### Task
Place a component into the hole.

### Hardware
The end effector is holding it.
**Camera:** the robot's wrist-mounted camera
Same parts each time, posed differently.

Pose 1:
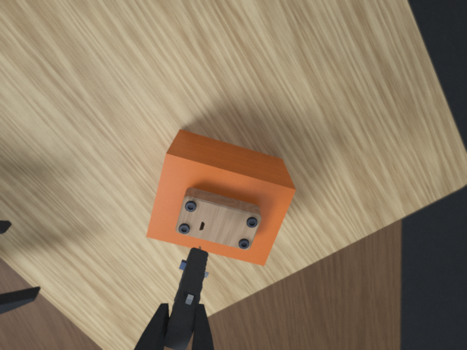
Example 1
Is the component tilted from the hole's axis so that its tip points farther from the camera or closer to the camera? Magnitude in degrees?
2° farther

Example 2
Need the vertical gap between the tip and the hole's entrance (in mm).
23

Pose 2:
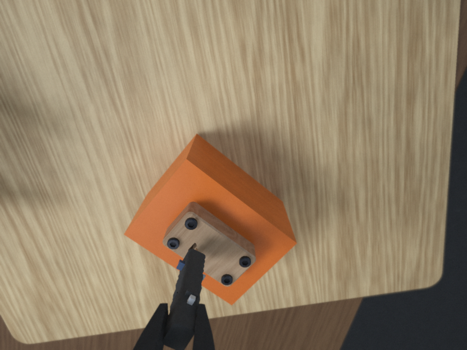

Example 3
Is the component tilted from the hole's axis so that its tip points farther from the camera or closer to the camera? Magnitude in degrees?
2° farther

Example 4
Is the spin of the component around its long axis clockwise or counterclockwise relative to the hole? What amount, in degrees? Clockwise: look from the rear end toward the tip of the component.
11° counterclockwise

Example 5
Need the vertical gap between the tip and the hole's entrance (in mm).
2

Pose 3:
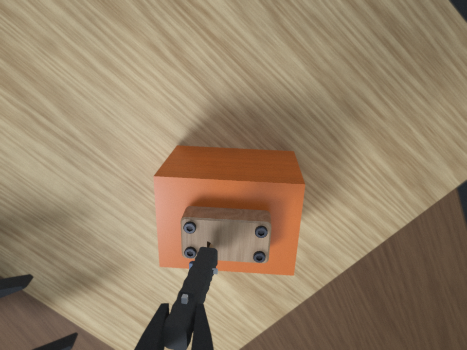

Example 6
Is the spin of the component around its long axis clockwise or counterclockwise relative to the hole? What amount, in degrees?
0°

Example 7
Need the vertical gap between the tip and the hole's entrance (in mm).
2

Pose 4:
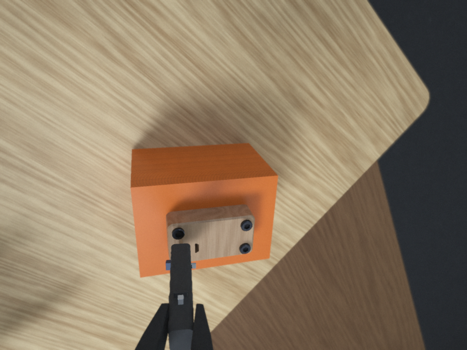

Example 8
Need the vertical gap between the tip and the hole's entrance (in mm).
1

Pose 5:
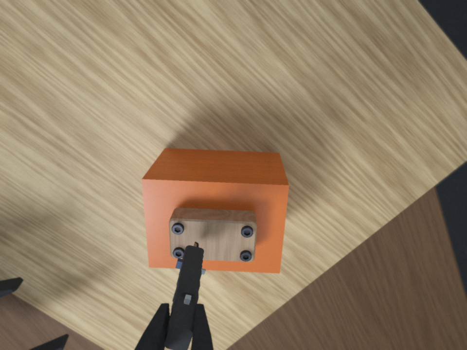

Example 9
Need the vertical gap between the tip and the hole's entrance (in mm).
6

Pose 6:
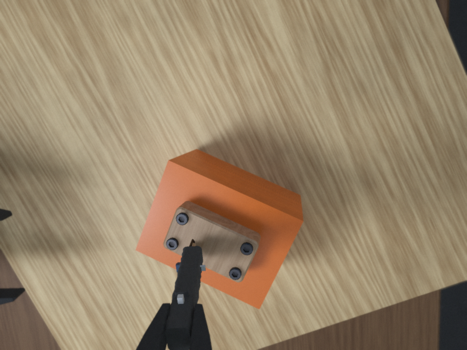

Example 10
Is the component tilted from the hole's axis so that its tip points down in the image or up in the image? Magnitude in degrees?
11° up

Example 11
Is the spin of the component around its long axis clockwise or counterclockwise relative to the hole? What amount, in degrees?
25° counterclockwise

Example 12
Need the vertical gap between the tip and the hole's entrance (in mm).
1

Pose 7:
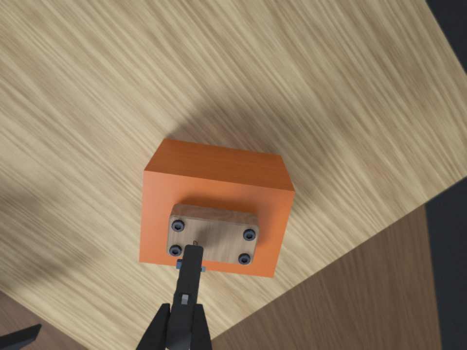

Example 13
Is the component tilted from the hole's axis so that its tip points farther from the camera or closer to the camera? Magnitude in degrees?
0°

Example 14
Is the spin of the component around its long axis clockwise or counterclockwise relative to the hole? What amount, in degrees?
0°

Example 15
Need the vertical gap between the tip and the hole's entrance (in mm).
0

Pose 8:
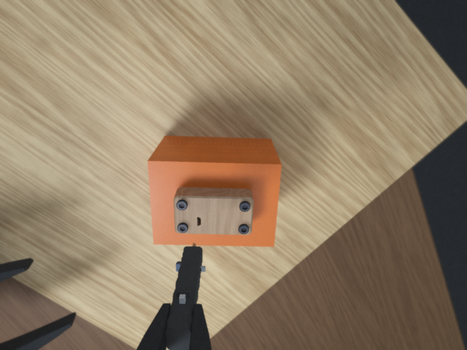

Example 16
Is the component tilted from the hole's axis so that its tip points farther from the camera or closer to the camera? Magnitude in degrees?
0°

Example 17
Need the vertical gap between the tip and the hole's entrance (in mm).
28
